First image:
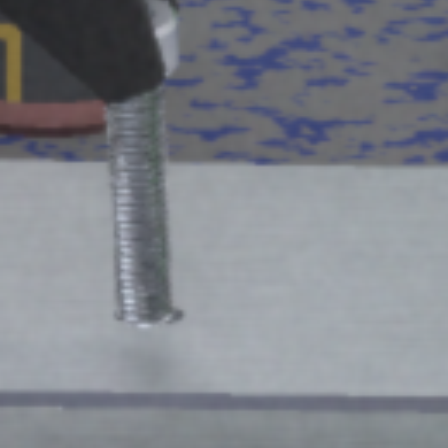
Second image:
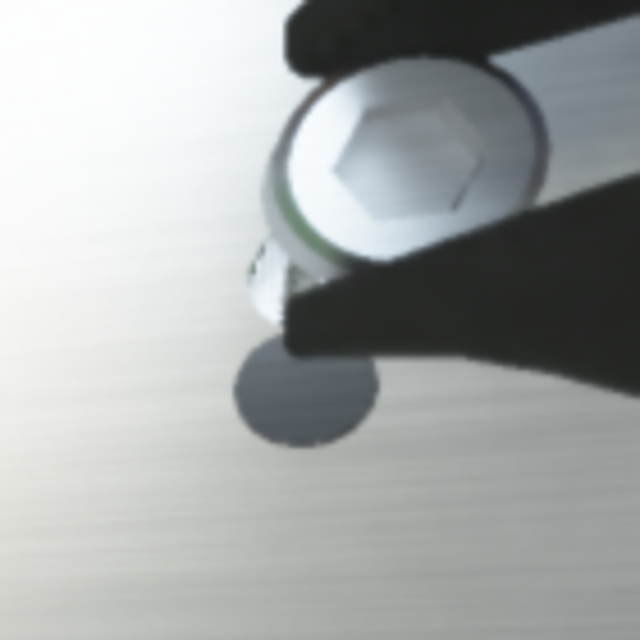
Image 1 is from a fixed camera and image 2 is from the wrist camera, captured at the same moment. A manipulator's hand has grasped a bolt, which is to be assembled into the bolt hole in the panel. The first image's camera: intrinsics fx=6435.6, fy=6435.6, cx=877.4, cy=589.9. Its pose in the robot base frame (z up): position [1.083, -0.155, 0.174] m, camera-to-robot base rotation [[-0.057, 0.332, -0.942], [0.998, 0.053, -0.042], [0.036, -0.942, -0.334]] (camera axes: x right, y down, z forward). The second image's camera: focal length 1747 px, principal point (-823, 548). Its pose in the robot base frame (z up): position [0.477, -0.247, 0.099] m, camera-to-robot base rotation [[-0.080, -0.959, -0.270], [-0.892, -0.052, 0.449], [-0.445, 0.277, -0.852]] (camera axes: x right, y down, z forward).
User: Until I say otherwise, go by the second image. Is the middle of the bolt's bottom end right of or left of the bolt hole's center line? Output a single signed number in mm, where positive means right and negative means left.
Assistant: -1.4

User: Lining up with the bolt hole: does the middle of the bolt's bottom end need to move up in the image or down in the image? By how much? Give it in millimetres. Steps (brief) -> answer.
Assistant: Tip at (305, 279), bolt hole at (305, 388)
Gap along the axis ≈ 2.3 mm
Pushed straight in, it lands at (301, 274)
Its miss has a component of 114.5 px up in the image
Scale that way ≈ 16.91 px/mm
Offset = 114.5 / 16.91 = 6.8 mm
Answer: Down, 6.8 mm

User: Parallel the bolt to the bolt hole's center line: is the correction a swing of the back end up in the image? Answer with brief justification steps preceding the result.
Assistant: Tip at (305, 279)
30 mm back along its center line: (388, 184)
If it were straight, that would be at (377, 380)
The difference has a component of 195.0 px up in the image
At about 23.64 px/mm, that's 195.0 / 23.64 = 8.2 mm
Its back end leans asin(8.2 / 30) = 16° that way, so its tip points down in the image
Answer: No
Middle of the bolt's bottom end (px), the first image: (145, 313)
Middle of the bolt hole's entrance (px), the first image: (148, 314)
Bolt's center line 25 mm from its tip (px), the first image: (135, 103)
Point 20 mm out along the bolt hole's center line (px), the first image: (148, 127)
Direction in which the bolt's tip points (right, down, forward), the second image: [0.46, 0.00, 0.89]
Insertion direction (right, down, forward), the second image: [0.44, -0.28, 0.85]
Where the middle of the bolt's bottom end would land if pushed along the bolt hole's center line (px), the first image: (145, 334)

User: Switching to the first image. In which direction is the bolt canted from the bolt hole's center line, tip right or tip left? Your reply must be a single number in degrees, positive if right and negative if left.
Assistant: 2

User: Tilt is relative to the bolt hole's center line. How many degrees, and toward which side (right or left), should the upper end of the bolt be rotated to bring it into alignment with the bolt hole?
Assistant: 2° to the right

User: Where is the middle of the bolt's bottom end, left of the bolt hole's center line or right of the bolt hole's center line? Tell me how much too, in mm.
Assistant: Left, 0.4 mm
